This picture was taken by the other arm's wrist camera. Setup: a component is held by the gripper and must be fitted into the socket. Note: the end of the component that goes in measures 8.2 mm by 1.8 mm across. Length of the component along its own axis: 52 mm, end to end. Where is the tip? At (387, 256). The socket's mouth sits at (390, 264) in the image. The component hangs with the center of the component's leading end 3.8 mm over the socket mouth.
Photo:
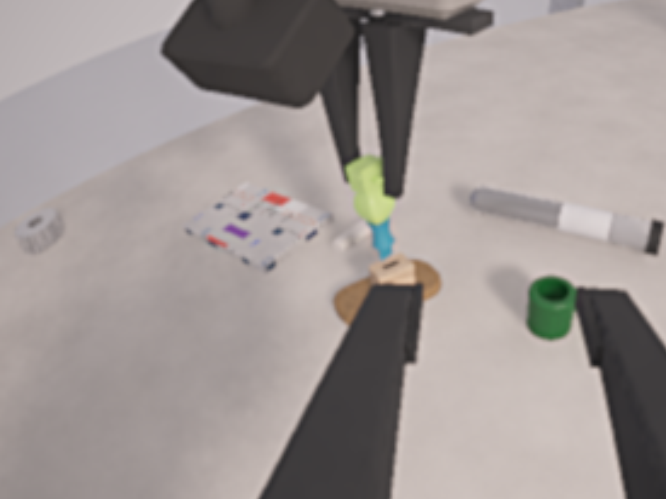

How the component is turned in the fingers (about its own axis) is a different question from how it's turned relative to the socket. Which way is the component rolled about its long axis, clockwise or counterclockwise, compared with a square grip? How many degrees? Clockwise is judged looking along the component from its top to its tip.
Can't tell exactly from this view: somewhere between 42° clockwise and 12° counterclockwise. A closer look or another angle would help.

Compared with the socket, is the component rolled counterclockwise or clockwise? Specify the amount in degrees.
Can't tell exactly from this view: somewhere between 2° clockwise and 52° counterclockwise. A closer look or another angle would help.

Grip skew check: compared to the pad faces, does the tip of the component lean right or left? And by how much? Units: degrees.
right, 8°

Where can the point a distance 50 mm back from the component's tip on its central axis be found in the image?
(365, 166)

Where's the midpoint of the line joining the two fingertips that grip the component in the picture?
(373, 190)

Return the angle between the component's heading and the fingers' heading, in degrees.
9°

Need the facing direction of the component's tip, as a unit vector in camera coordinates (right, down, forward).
[0.11, 0.75, 0.65]

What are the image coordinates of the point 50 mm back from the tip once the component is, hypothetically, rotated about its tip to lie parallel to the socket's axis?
(376, 167)

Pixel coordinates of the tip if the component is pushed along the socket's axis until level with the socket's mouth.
(387, 262)
